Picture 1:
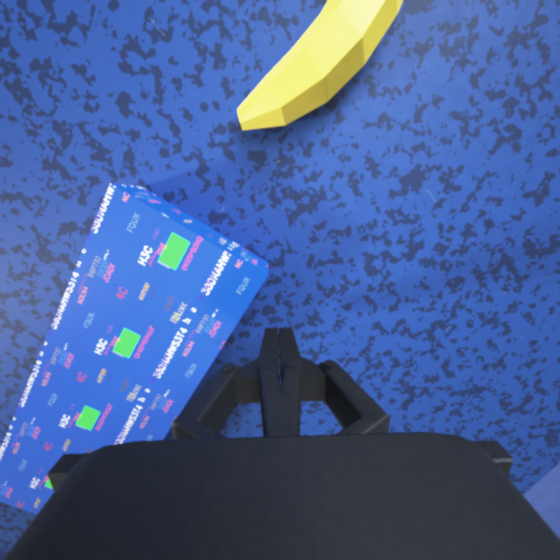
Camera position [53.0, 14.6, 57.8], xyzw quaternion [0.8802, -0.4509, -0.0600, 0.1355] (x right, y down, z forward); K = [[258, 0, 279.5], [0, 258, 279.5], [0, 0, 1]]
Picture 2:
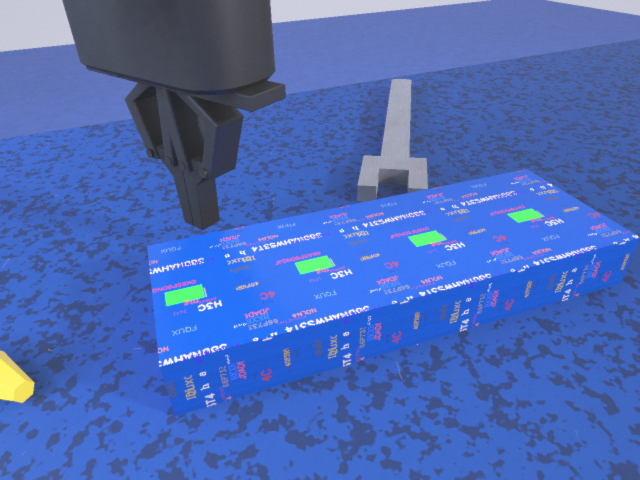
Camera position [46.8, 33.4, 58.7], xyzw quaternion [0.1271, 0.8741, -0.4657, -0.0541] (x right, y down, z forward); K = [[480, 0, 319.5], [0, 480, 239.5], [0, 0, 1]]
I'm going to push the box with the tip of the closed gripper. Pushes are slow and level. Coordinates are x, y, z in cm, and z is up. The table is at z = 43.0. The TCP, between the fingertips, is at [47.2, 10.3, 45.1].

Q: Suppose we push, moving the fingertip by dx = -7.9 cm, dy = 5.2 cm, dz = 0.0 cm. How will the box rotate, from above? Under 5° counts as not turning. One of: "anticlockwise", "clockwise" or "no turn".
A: anticlockwise
